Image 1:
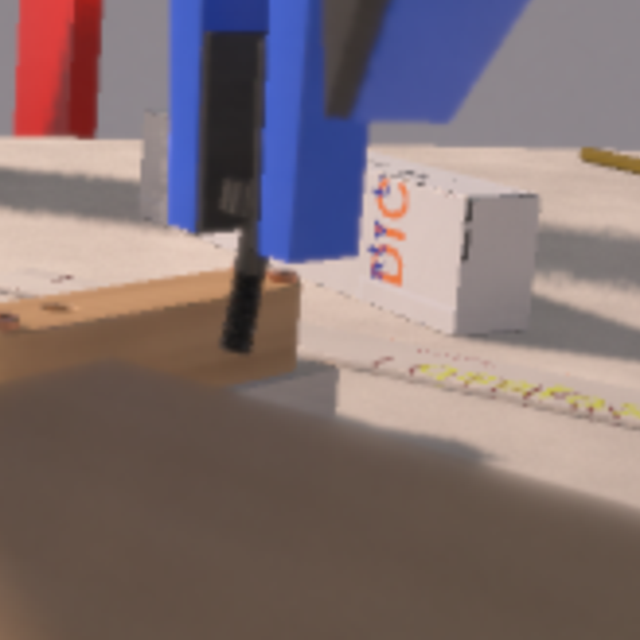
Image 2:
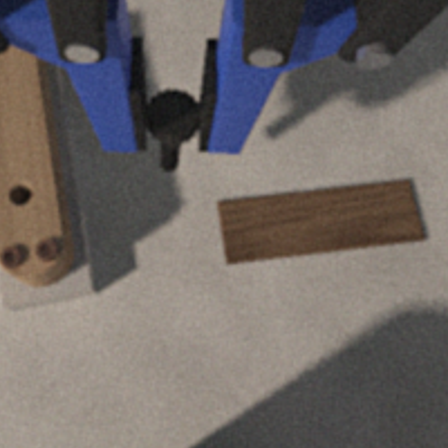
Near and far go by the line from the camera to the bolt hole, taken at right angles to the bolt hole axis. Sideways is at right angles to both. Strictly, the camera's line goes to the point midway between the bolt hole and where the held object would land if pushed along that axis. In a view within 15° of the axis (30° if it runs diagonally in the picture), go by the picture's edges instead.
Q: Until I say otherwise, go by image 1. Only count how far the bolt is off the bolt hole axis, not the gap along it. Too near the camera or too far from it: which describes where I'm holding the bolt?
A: Too near the camera.
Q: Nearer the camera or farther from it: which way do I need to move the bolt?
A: Farther from it.
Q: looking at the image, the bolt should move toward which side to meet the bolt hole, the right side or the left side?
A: the left side
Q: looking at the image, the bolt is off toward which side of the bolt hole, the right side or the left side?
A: the right side
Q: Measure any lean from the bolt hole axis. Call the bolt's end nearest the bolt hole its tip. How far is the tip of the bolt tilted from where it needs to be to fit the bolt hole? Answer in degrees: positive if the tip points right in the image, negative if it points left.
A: -7°
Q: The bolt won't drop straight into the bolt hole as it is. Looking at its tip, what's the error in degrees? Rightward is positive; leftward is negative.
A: -7°
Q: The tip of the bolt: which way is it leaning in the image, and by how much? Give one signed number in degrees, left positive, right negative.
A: 7°
